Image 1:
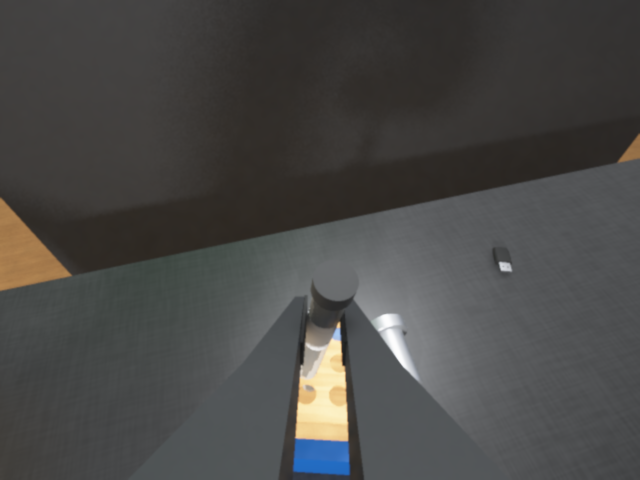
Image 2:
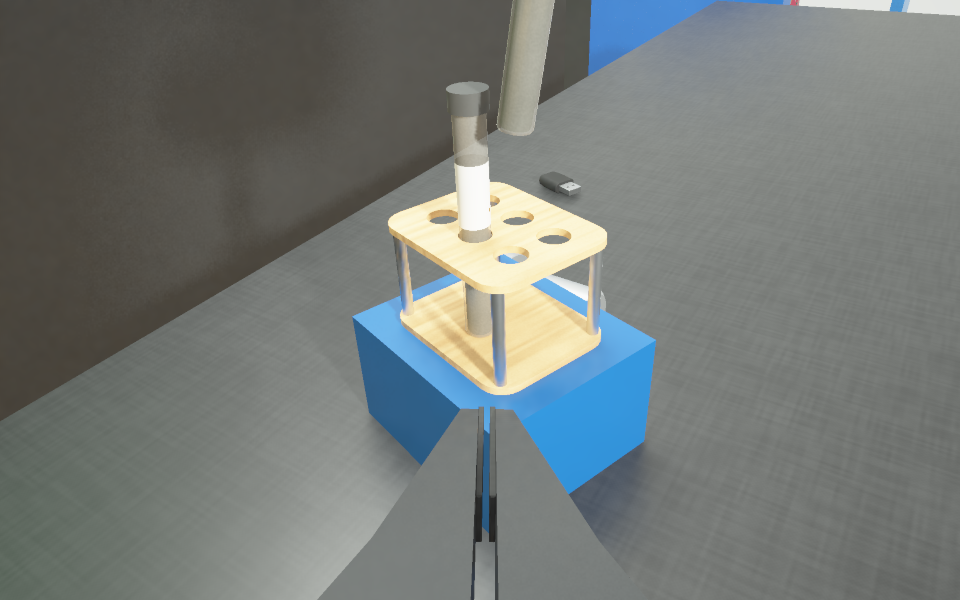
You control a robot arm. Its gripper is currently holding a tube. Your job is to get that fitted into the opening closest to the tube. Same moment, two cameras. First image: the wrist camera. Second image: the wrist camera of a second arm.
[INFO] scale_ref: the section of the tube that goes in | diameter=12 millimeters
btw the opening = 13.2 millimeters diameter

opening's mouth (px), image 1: (306, 393)
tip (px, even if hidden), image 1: (306, 368)
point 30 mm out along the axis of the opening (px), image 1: (304, 376)
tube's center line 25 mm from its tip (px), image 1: (311, 353)
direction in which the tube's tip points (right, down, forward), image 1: [-0.12, 0.57, 0.81]
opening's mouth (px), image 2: (511, 254)
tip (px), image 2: (514, 129)
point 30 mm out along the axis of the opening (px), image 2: (509, 176)
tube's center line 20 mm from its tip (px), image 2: (524, 66)
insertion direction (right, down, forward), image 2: [0.04, 0.84, 0.55]
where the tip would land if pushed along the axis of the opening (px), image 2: (516, 254)
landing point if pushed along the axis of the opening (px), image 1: (308, 395)
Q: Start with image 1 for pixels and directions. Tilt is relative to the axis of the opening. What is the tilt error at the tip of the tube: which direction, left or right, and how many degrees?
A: Left, 6°
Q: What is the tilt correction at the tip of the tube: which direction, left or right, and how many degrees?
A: Right, 6°
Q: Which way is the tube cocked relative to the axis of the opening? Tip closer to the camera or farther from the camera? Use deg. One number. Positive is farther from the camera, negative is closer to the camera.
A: 6
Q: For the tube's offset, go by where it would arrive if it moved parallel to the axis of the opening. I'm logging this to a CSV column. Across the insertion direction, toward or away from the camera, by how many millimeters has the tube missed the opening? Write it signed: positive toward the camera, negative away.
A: 1.6
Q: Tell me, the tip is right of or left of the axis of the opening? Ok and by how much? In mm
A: 1.3 mm right
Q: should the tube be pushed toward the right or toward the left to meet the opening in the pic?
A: toward the left
